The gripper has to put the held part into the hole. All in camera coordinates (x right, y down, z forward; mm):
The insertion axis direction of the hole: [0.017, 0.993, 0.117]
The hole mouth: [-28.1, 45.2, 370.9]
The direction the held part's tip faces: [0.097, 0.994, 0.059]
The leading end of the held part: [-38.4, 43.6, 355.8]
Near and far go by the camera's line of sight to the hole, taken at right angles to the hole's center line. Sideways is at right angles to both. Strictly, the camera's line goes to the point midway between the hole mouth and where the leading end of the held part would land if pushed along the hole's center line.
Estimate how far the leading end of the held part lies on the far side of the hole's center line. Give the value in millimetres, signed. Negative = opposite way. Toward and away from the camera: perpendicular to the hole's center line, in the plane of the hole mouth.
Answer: -14

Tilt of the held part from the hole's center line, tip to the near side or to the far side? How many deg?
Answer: 4° to the near side

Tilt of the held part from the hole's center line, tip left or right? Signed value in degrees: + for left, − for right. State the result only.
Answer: -4

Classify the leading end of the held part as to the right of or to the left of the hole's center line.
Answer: left
